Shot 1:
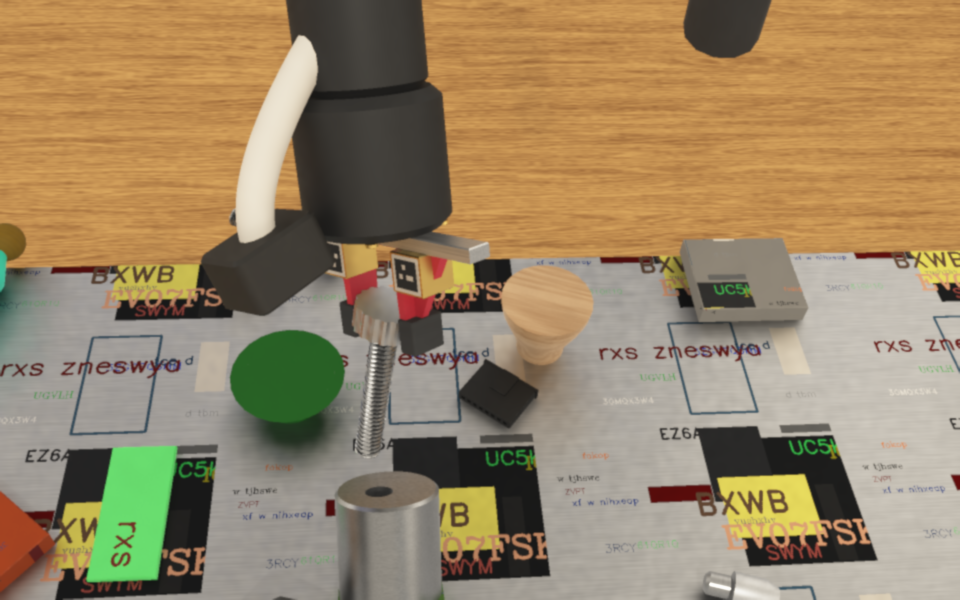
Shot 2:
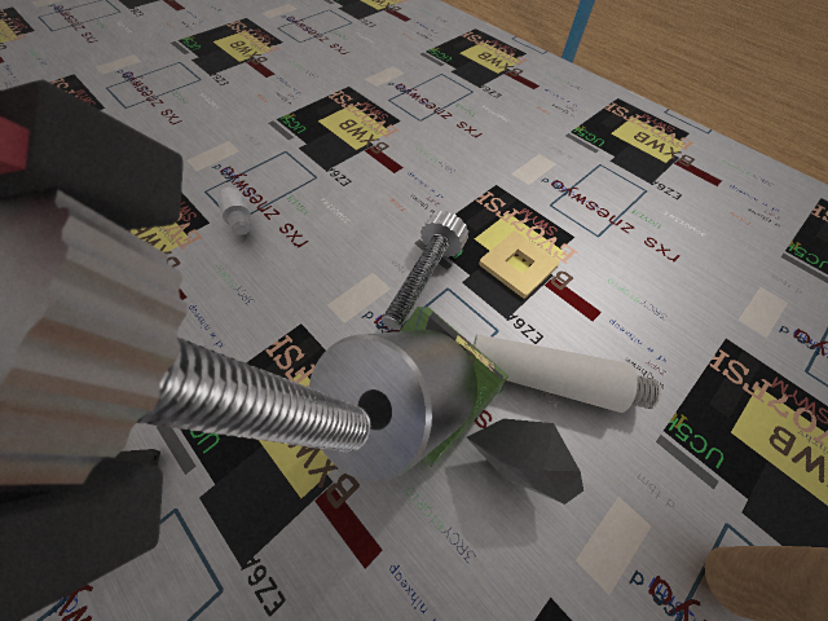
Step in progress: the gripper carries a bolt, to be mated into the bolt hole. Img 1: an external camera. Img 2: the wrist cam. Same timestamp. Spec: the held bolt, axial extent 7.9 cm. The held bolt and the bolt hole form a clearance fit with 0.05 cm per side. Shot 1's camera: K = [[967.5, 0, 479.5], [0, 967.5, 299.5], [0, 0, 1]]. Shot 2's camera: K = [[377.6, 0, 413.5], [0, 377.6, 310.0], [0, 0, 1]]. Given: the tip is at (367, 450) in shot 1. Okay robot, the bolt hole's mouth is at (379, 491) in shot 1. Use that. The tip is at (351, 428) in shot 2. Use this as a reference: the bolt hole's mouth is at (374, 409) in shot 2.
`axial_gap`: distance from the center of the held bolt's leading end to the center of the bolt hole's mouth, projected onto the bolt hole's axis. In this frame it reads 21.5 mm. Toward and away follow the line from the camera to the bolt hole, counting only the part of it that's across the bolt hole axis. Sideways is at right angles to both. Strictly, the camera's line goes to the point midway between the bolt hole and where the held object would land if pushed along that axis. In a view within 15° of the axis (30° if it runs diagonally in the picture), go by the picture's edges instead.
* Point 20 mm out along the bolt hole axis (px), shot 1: (377, 450)
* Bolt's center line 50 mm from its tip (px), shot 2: (203, 389)
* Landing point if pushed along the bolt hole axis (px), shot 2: (390, 410)
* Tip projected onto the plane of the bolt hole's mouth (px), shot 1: (369, 495)
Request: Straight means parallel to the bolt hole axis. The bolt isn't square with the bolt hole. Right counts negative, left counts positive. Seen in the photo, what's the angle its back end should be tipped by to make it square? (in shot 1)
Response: 9°
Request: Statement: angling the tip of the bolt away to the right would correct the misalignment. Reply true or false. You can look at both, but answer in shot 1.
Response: true
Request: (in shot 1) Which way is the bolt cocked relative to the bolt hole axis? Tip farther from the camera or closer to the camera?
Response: Farther
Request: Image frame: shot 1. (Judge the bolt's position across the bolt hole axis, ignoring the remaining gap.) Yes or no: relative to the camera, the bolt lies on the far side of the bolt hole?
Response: No
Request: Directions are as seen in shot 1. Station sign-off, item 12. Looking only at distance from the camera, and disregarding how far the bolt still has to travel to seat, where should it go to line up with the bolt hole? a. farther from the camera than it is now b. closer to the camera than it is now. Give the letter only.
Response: a
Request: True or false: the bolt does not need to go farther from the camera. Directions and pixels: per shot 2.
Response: False
